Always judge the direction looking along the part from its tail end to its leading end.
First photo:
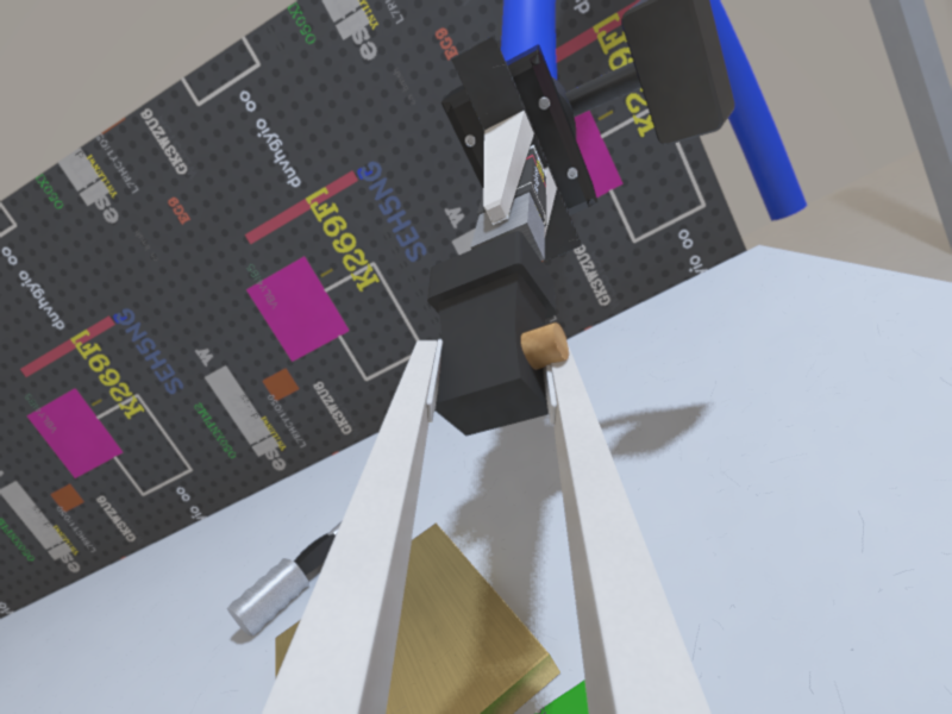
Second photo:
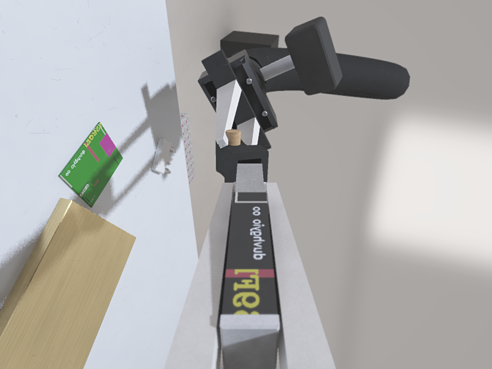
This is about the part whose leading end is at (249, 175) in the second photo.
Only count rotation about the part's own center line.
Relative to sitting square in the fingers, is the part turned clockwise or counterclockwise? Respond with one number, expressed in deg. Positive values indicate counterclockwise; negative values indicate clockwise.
+30
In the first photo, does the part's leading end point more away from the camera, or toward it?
away
